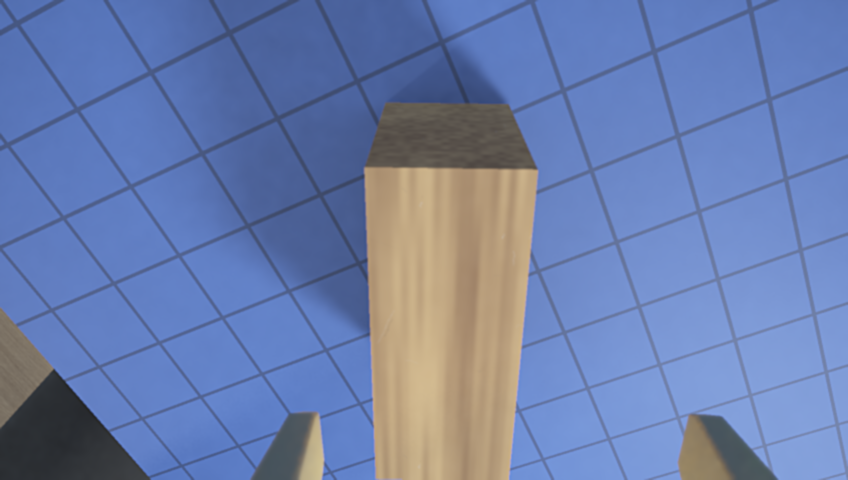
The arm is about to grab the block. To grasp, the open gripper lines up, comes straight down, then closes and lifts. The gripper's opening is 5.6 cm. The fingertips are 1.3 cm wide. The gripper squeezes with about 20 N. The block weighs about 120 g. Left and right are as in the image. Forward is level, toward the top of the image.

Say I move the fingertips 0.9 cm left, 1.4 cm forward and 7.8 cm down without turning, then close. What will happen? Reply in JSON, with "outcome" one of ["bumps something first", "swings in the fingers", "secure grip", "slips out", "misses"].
{"outcome": "secure grip"}
